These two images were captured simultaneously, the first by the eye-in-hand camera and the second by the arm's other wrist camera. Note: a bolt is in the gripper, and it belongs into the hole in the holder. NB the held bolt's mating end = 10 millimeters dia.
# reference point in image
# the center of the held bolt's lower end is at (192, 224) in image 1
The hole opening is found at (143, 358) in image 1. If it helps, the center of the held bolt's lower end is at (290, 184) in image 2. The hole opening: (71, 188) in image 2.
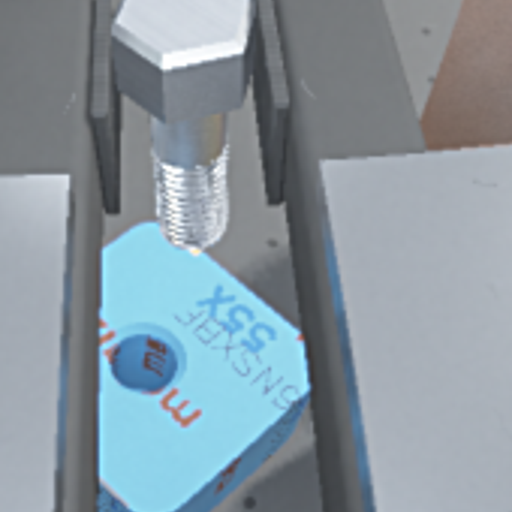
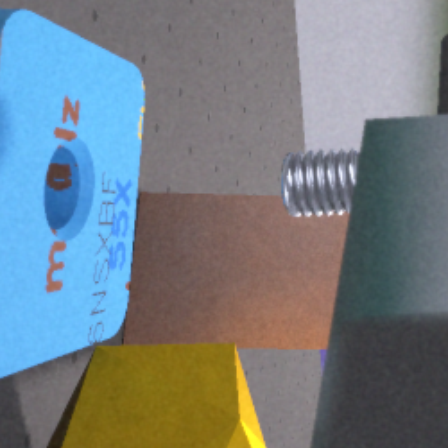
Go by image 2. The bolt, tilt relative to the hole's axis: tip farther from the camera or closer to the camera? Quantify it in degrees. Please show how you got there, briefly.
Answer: If it were straight, the bolt would be seen about 79° from end-on
It's seen about 74° from end-on
Its back end leans 79 - 74 = 5° closer to the camera, so its tip points farther from the camera
=> 5° farther
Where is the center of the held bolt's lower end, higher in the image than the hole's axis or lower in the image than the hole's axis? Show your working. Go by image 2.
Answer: Tip at (290, 184), hole at (71, 188)
Gap along the axis ≈ 27.4 mm
Pushed straight in, it lands at (100, 179)
Its miss has a component of 10.2 px up in the image
Scale that way ≈ 7.16 px/mm
Offset = 10.2 / 7.16 = 1.4 mm
=> Higher
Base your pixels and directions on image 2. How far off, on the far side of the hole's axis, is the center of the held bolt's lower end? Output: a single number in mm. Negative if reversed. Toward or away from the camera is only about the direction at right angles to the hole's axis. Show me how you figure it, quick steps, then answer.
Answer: Image 2: tip at (290, 184), hole at (71, 188)
Image 1: tip at (192, 224), hole at (143, 358)
Let g be the gap along the axis, d the offset away from image 2's camera, and s the offset downward in image 2
s ≈ -1.4 mm
In image 2 it looks 28.5 mm out along the axis: 0.91 g + 0.42 d = 28.5
In image 1 it looks 4.2 mm across the axis (right is positive): 0.61 d + 0.79 s = 4.2
Solving: g = 27.3 mm, d = 8.7 mm
=> 8.7
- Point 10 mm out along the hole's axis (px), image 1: (148, 327)
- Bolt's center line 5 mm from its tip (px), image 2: (323, 182)
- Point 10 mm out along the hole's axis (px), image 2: (147, 190)
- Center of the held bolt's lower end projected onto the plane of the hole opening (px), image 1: (174, 322)
